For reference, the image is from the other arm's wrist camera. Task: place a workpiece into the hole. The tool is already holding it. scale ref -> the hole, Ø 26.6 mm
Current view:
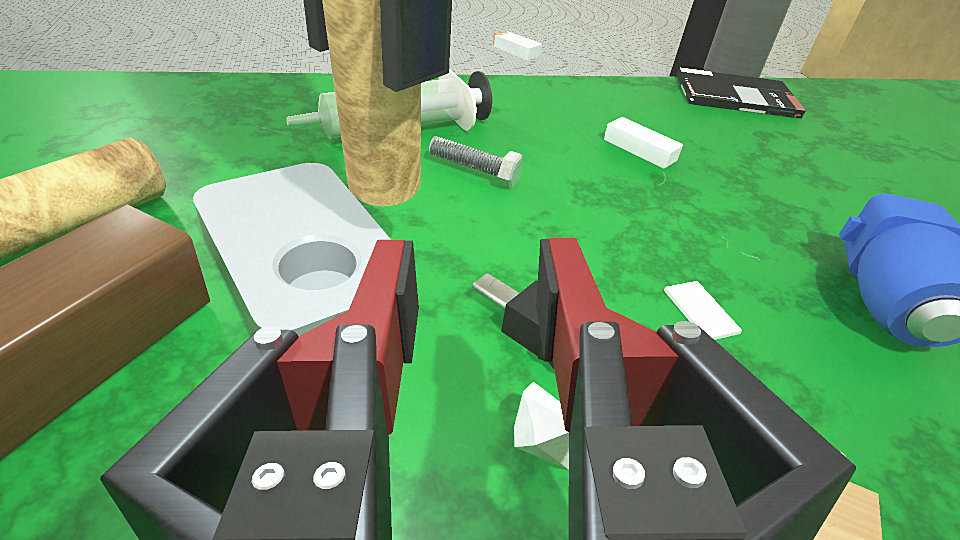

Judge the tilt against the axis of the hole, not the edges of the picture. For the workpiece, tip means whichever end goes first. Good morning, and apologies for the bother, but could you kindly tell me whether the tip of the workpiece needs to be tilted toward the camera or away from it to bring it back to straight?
Toward
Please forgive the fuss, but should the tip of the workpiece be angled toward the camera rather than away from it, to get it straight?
Yes
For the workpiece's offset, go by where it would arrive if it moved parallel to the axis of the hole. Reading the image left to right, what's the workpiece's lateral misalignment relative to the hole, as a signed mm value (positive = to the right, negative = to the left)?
+25.2 mm
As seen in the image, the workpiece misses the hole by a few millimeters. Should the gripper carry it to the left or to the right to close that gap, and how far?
To the left, 25.2 mm
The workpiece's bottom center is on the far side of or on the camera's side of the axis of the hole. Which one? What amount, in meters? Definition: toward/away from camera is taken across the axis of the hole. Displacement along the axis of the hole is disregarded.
0.0205 m to the far side
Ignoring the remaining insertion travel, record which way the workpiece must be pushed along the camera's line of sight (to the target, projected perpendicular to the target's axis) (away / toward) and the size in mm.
Toward, 20.5 mm
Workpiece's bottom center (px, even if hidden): (384, 183)
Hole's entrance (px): (317, 260)
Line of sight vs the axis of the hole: 50.1°
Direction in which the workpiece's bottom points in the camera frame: [-0.08, 0.61, 0.79]
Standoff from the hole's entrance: 0.0176 m
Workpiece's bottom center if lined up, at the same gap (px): (312, 219)
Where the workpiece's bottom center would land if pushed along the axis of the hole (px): (385, 222)
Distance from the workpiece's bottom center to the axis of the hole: 0.0325 m
